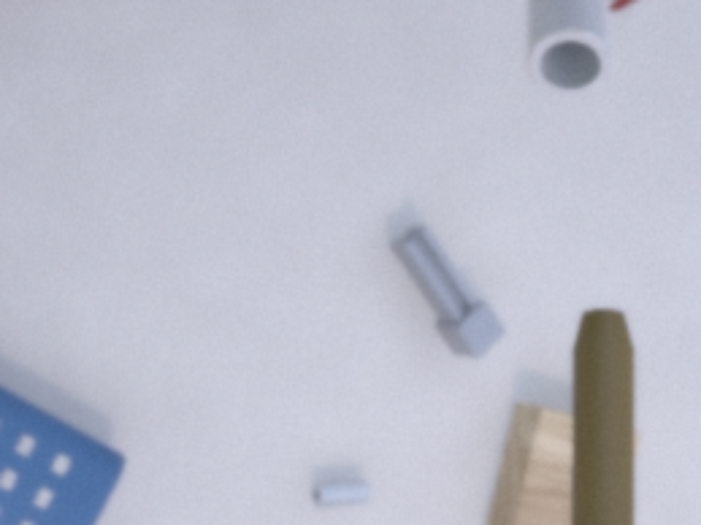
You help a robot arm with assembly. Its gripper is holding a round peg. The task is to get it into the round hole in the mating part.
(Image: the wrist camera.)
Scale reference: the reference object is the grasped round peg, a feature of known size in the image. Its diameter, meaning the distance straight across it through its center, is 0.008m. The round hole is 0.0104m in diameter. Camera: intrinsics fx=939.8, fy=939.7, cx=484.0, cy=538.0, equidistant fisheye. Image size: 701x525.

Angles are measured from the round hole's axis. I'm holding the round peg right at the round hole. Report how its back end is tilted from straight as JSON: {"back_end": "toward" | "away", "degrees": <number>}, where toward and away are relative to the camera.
{"back_end": "away", "degrees": 25}
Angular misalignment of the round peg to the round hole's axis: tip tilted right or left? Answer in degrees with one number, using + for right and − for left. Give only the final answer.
2
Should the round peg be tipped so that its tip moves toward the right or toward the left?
Its tip should move toward the left.
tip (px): (603, 314)
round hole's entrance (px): (570, 65)
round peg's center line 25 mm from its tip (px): (602, 505)
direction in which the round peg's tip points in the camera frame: [0.02, -1.00, 0.01]
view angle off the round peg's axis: 75°
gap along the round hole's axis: 56.4 mm
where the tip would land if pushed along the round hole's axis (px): (586, 65)
